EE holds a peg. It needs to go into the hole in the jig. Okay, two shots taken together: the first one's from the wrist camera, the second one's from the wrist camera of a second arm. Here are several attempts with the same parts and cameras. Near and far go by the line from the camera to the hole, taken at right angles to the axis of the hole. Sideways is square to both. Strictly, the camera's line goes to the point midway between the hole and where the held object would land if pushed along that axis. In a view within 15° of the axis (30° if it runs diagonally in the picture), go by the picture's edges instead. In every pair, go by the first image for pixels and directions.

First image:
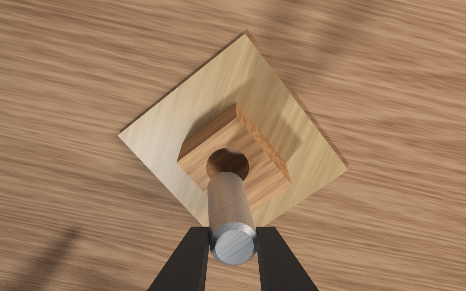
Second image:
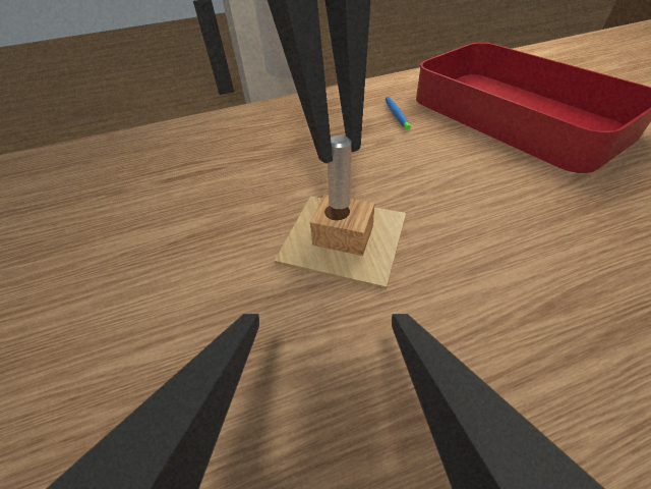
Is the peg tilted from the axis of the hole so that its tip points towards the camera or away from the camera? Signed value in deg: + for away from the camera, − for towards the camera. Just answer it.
+4

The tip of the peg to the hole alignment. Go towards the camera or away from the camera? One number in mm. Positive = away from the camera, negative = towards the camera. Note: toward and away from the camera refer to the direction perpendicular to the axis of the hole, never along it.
-5
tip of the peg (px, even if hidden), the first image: (225, 187)

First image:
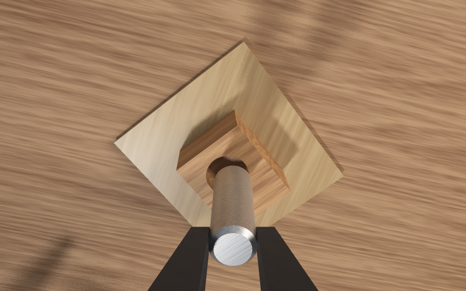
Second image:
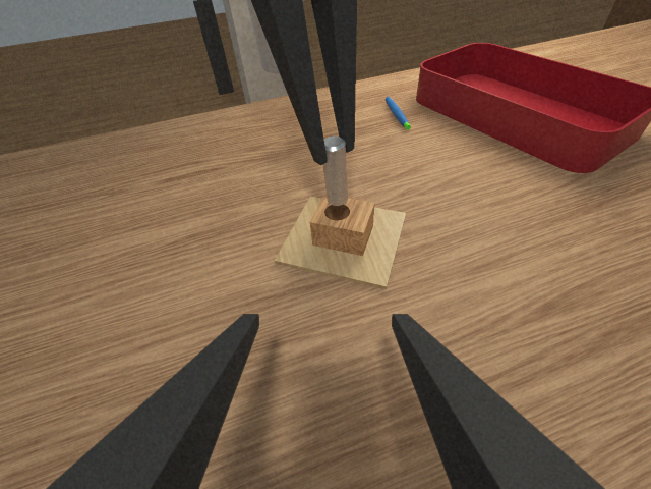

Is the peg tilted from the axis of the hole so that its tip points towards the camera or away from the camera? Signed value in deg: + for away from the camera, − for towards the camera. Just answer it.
0

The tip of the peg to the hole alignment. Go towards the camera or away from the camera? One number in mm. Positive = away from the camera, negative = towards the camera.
+2
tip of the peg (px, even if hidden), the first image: (232, 180)

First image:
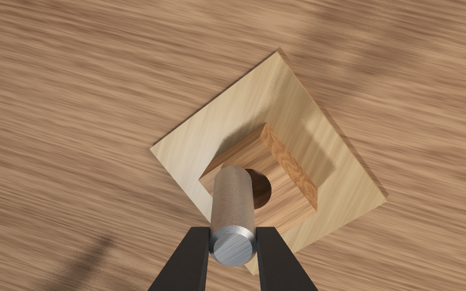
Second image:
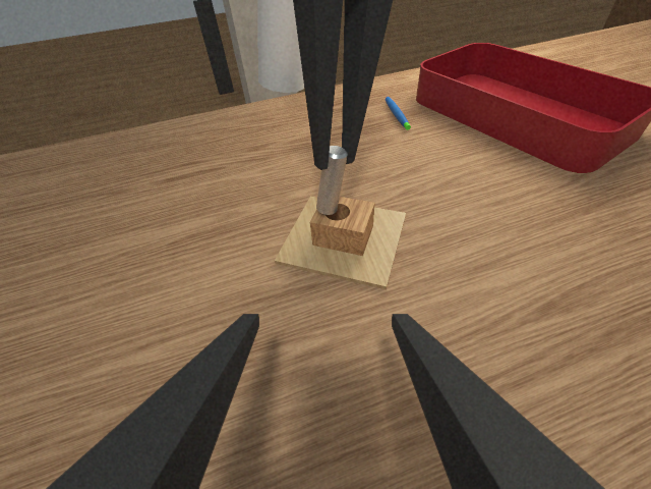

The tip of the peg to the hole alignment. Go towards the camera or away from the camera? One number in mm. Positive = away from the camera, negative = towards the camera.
+2
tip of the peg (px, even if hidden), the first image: (232, 180)
